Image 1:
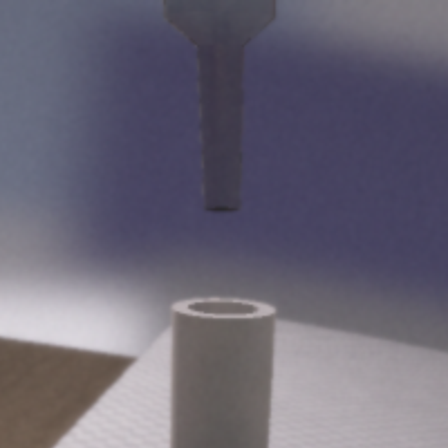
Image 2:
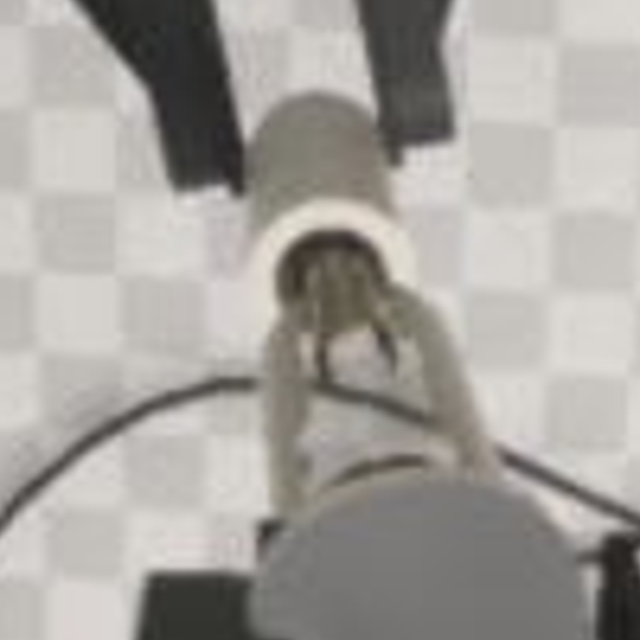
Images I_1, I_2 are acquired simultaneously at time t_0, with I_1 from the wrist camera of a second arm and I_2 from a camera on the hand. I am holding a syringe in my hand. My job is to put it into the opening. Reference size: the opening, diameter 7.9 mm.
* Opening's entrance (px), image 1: (223, 307)
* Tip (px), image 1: (222, 209)
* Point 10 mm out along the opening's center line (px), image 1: (225, 216)
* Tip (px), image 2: (338, 279)
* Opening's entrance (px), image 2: (331, 282)
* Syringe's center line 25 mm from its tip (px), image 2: (366, 402)
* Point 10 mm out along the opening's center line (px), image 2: (336, 328)
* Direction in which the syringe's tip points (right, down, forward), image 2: [-0.01, -0.38, 0.92]
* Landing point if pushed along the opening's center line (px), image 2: (332, 232)
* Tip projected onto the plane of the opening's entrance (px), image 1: (219, 313)
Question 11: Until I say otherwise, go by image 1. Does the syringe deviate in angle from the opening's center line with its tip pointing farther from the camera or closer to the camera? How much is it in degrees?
2 degrees farther
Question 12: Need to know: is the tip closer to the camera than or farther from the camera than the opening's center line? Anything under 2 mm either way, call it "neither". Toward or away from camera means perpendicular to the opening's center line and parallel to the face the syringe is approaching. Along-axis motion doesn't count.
Closer
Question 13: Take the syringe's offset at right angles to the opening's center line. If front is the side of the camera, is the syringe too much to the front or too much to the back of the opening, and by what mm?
Too much to the front, 3 mm.
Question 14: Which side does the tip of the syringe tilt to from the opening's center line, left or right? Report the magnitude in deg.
1 degree right
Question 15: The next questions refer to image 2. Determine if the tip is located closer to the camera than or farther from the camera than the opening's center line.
Closer
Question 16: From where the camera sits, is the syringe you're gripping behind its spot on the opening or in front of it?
In front
